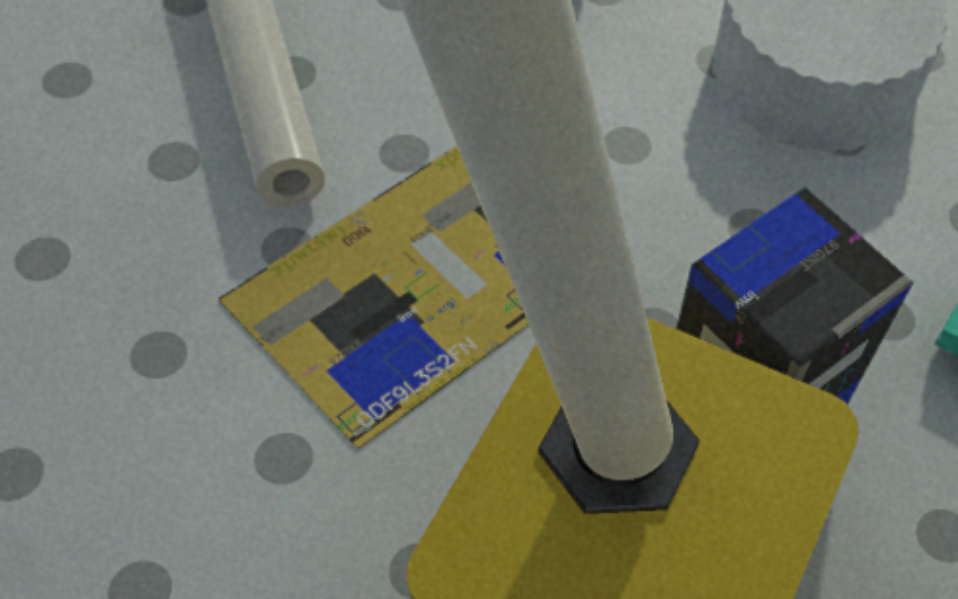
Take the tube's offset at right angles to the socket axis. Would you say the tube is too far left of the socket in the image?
No
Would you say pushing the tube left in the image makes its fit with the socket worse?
No
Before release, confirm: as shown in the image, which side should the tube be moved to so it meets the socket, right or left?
Left
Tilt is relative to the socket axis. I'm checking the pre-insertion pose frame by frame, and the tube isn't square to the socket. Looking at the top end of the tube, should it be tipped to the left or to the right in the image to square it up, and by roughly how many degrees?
To the right, about 14°
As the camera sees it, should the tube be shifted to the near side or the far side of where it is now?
the far side
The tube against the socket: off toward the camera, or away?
toward the camera
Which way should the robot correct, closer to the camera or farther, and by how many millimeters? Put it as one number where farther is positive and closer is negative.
+1.3 mm
